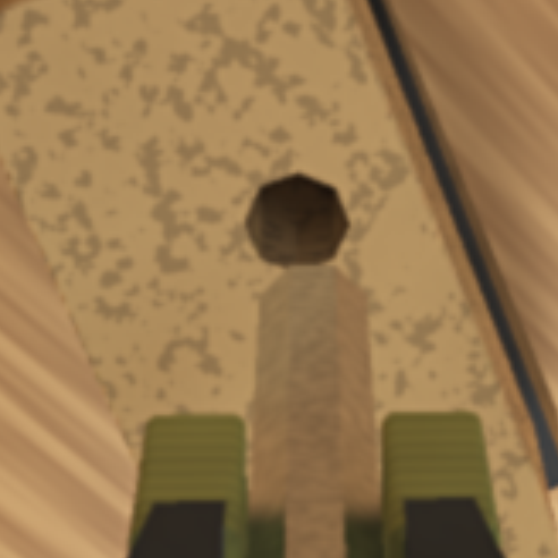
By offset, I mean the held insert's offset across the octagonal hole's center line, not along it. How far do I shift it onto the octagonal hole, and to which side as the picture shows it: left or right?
1 mm to the left
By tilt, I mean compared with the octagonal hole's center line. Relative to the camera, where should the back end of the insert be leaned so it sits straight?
Toward the camera
